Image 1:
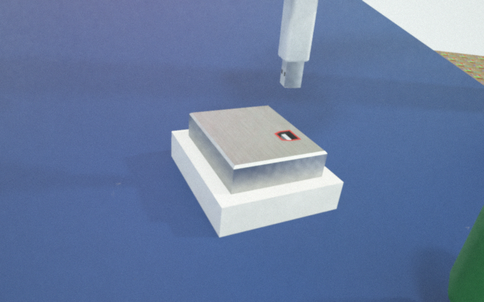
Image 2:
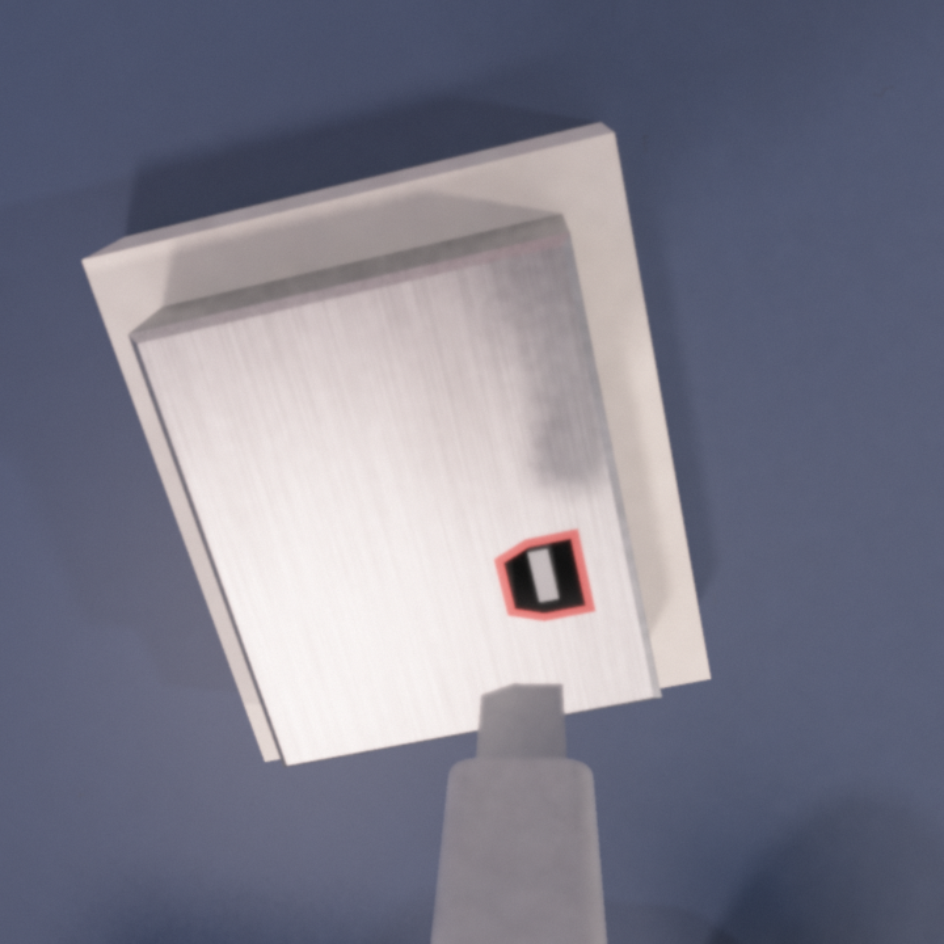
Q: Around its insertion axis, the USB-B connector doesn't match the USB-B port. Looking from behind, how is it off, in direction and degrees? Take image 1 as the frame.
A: Clockwise by 11.3°
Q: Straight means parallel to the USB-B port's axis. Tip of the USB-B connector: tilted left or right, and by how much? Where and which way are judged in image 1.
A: Right by 1.5°
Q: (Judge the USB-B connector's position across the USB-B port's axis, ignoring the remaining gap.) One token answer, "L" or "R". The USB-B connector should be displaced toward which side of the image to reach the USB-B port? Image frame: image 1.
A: R
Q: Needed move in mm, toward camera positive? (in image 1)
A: -1.9 mm
